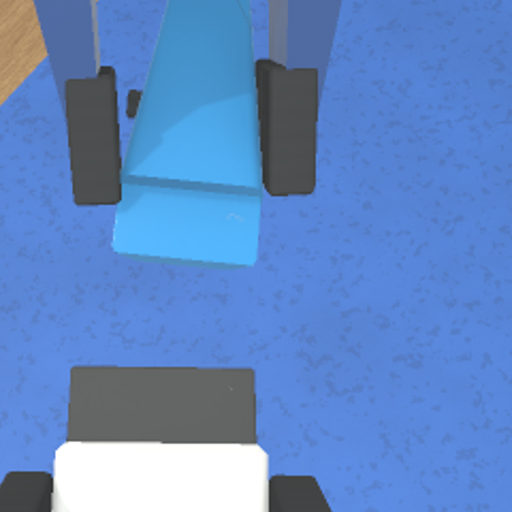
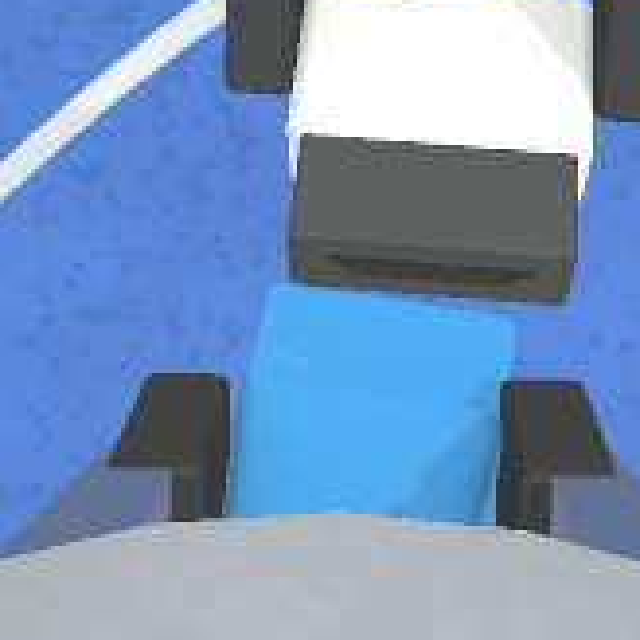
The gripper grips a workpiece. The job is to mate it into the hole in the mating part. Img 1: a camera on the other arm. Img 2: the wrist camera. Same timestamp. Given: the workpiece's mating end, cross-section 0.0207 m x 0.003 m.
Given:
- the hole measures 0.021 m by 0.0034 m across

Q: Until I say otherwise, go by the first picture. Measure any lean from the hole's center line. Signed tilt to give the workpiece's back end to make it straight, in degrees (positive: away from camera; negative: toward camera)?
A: +4°
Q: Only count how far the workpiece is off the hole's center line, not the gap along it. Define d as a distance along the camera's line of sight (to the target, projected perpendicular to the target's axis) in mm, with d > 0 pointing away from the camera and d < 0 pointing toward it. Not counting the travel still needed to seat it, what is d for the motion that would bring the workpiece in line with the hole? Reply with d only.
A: 15
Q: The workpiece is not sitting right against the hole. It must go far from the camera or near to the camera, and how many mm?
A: Far from the camera, by 15 mm.
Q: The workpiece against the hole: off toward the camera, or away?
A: toward the camera
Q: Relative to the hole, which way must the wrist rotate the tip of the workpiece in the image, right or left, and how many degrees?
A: Right, 5 degrees
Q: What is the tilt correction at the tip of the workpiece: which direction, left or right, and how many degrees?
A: Right, 5°
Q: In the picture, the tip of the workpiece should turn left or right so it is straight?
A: right
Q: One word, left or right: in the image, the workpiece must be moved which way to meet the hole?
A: left
